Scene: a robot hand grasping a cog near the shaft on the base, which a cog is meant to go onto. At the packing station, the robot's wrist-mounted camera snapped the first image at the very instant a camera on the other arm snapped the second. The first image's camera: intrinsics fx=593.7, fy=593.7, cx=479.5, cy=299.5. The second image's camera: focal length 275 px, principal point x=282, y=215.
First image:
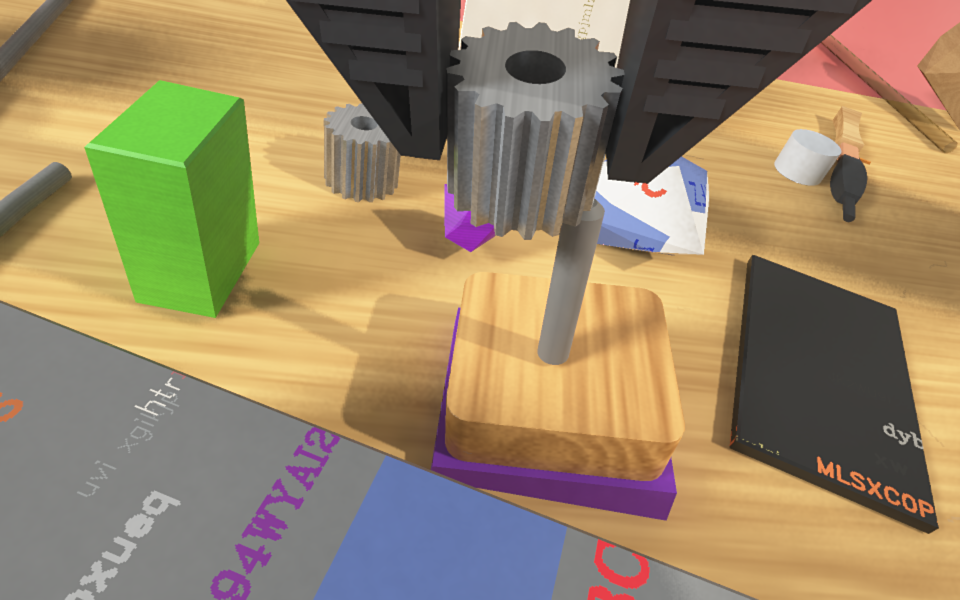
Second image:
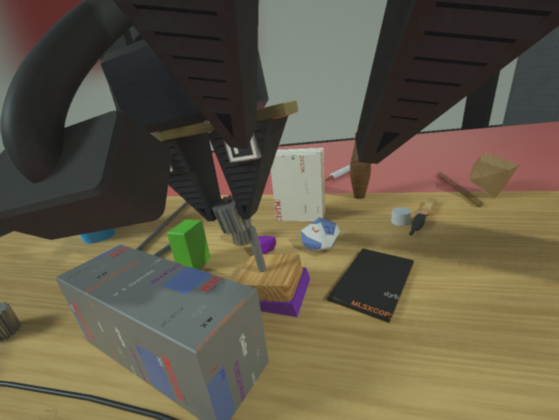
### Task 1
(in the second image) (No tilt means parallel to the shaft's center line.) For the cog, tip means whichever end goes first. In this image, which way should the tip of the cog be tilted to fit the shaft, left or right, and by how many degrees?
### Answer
Left, 4 degrees
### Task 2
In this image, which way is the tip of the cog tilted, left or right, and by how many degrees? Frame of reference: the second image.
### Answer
Right, 4 degrees
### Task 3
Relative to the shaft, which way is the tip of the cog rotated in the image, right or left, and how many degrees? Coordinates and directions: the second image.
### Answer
Right, 4 degrees
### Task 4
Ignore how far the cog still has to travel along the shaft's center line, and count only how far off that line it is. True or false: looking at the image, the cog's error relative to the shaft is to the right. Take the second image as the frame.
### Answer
False
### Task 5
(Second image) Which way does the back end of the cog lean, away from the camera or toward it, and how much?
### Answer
Toward the camera, 7 degrees.
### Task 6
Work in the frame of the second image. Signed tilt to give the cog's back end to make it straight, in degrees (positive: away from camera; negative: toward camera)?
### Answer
+7°
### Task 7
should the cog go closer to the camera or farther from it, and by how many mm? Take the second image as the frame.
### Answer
closer to the camera, 4.9 mm
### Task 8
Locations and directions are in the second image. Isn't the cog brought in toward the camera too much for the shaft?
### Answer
No
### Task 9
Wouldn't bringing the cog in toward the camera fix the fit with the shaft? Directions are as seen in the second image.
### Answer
Yes
